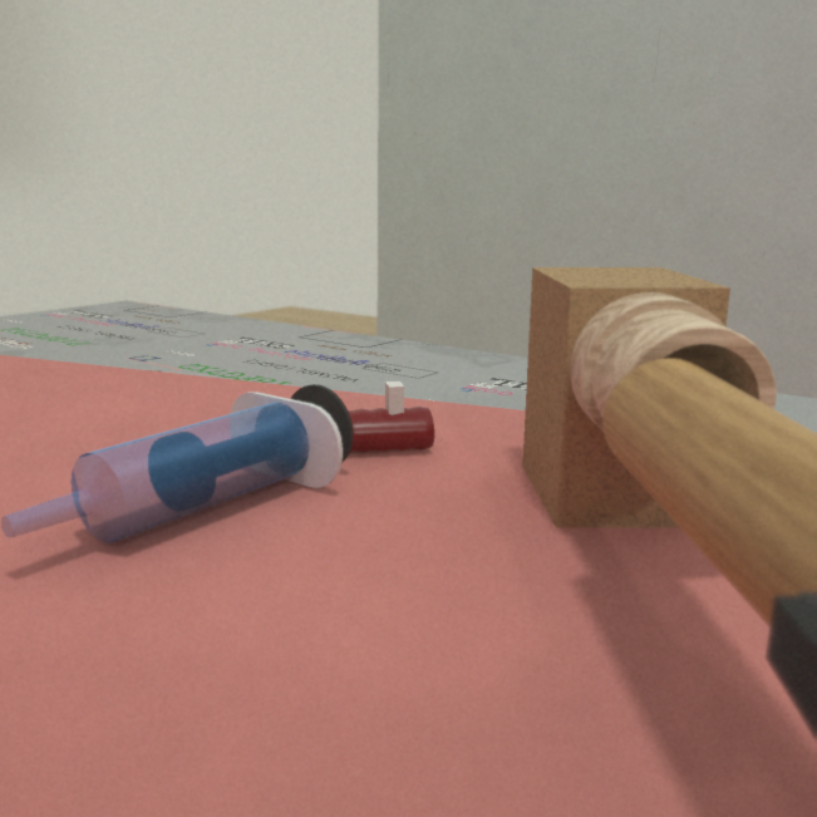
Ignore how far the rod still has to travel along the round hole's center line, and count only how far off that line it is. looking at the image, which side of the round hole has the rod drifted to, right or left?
left
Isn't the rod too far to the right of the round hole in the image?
No
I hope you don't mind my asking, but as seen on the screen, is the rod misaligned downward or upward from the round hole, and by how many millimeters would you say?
Downward, 1.8 mm
